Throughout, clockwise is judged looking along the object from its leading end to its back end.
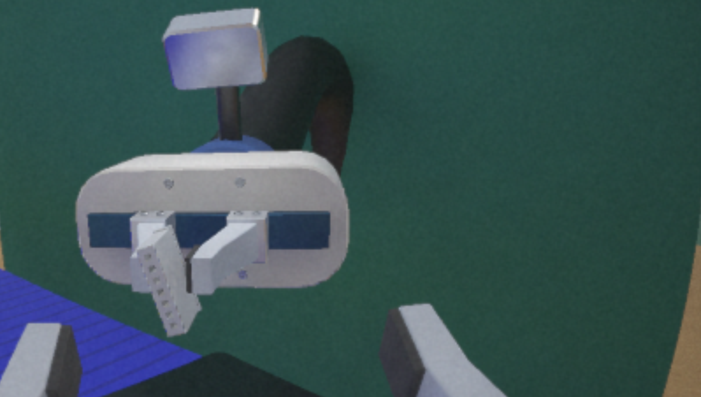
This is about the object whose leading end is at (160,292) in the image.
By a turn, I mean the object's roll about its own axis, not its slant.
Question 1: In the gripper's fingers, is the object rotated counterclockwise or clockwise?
Counterclockwise
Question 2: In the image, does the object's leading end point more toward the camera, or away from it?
Toward
